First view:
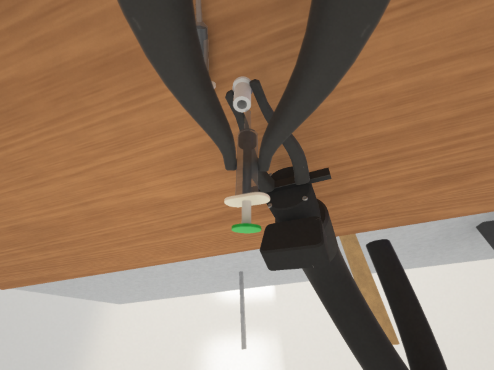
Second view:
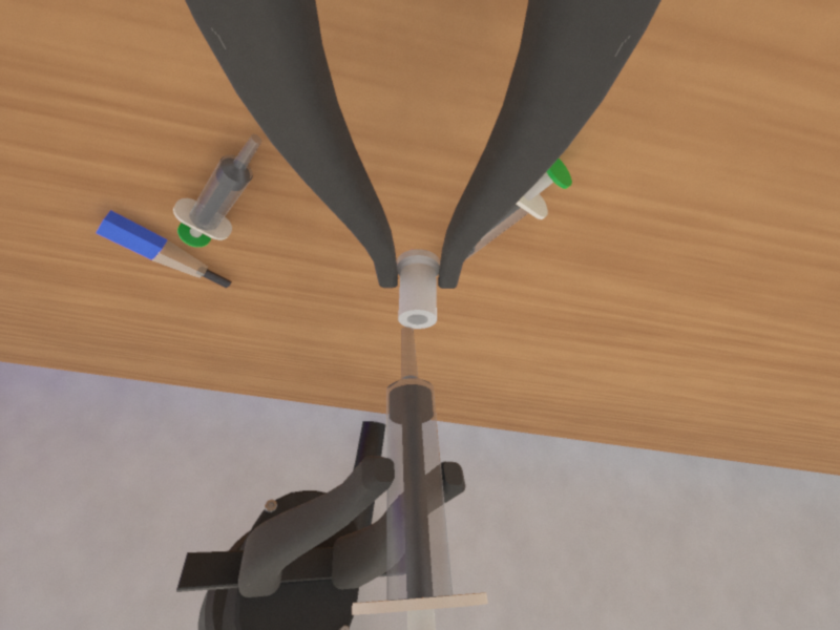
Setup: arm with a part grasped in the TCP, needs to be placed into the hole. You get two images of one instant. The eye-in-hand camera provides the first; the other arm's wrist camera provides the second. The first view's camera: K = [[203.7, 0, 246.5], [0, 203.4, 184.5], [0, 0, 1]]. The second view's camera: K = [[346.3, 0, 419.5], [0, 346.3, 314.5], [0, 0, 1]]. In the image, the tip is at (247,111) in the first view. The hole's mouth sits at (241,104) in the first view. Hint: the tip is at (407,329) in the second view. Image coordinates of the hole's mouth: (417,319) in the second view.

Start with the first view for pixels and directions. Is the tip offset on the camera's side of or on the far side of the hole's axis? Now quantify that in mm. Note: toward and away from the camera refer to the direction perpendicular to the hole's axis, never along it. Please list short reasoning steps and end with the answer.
The first view: tip at (247,111), hole at (241,104)
The second view: tip at (407,329), hole at (417,319)
Let g be the gap along the axis, d the offset away from the first view's camera, and s the offset to the right in the first view
s ≈ 4.1 mm
In the first view it looks 3.9 mm out along the axis: 0.55 g + 0.83 d - 0.02 s = 3.9
In the second view it looks 3.1 mm out along the axis: 0.87 g - 0.43 d - 0.23 s = 3.1
Solving: g = 5.3 mm, d = 1.3 mm
Final answer: 1.3 mm to the far side
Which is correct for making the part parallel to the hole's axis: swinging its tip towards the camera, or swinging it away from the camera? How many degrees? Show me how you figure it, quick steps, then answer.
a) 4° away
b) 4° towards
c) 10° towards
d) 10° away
If it were straight, the part would be seen about 35° from end-on
It's seen about 45° from end-on
Its back end leans 45 - 35 = 10° away from the camera, so its tip points towards the camera
Final answer: d
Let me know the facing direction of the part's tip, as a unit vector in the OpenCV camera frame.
[0.01, -0.90, 0.43]
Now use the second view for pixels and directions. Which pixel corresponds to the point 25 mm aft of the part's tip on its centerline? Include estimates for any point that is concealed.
(411,409)
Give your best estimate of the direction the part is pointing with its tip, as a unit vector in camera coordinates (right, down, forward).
[-0.06, -0.78, 0.62]
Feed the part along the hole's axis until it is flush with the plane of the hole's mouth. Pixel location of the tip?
(407,314)
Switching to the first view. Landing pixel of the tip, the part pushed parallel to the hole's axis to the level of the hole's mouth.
(248,106)
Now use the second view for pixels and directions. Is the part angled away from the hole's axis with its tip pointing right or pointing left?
Left
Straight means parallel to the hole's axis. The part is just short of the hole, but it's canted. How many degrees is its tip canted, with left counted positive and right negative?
+4°
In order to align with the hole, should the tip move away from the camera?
Yes
